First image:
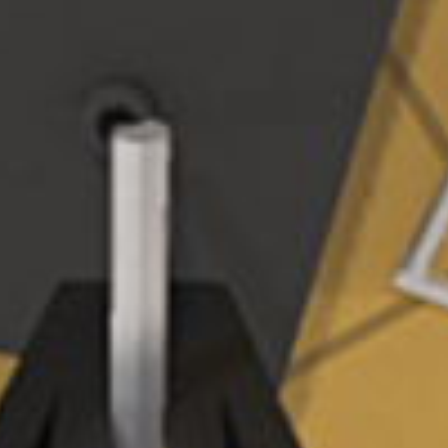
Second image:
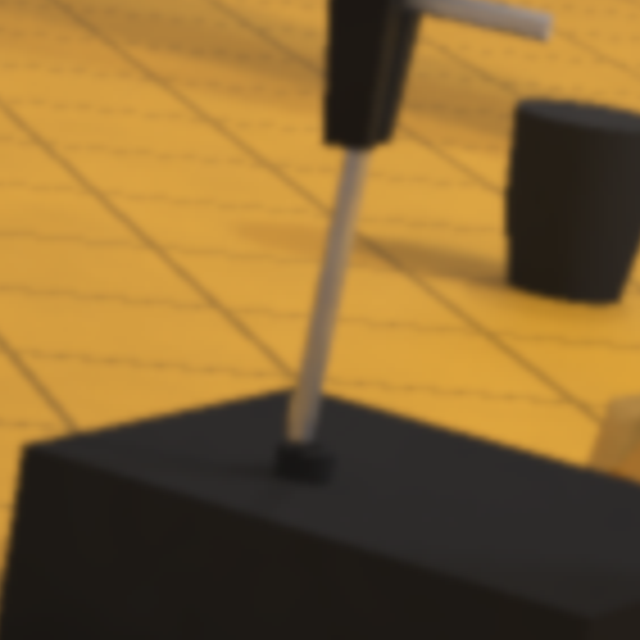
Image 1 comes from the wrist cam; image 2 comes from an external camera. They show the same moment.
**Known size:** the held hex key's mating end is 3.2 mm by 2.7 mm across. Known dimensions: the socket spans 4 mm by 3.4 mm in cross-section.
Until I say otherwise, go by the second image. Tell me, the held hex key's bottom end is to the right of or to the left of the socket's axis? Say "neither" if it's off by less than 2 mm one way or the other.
neither
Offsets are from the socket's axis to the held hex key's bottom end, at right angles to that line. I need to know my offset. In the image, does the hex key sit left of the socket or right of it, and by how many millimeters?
Left of it, 1.2 mm
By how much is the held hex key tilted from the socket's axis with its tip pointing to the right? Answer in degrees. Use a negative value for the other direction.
-2
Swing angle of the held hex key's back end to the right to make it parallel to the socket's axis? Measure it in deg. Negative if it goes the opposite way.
-2
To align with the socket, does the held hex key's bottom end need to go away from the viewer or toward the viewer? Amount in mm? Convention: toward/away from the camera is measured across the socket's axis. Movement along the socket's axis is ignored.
2.8 mm away
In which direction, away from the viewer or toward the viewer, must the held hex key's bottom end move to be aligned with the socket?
Away
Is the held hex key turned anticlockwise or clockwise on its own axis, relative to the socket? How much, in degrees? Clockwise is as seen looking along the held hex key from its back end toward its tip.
Can't tell exactly from this view: somewhere between 4° anticlockwise and 34° anticlockwise. A closer look or another angle would help.
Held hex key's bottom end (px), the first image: [153, 136]
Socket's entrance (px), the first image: [117, 126]
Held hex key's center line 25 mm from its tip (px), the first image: [147, 254]
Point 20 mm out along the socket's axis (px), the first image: [111, 225]
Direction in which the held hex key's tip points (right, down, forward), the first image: [-0.02, -0.21, 0.98]
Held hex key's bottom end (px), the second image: [297, 439]
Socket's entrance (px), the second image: [307, 445]
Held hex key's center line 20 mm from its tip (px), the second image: [333, 270]
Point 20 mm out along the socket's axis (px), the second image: [335, 275]
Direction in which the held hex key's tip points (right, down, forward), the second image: [-0.16, 0.96, 0.23]
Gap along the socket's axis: 1.1 mm
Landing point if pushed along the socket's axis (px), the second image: [296, 449]
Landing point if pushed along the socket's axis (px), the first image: [153, 131]
